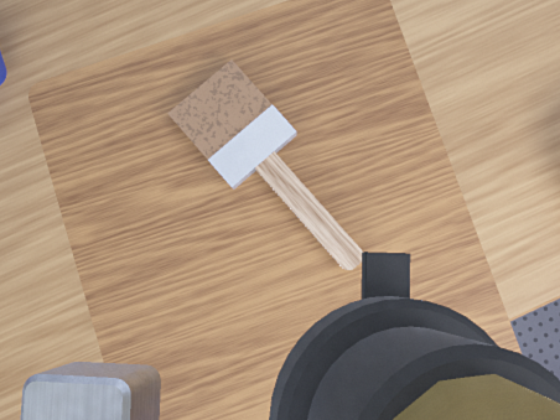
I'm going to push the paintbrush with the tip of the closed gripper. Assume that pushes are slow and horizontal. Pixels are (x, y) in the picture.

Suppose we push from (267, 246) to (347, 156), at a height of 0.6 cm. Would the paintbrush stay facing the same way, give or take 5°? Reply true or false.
false
